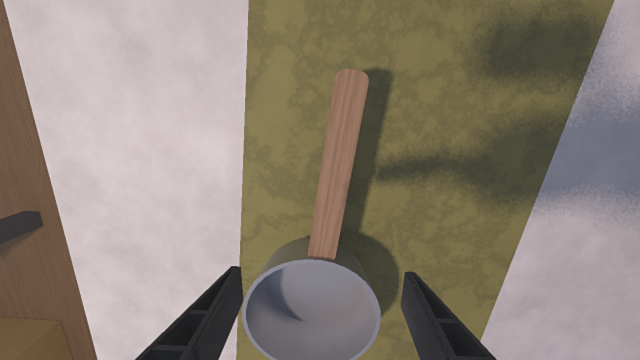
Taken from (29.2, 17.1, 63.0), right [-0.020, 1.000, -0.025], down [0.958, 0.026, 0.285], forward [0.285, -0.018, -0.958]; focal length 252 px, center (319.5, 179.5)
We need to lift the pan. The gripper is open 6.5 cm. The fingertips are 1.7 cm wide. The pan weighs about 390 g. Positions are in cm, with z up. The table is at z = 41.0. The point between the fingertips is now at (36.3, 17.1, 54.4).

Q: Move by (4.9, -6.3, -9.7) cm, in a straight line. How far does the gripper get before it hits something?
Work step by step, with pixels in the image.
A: Path of the gripper's tip: (321, 286) to (246, 252)
Height above the table: 13.4 cm to 3.6 cm
After 11.3 cm, a finger hits the pan at (292, 261).
Answer: About 11.3 cm
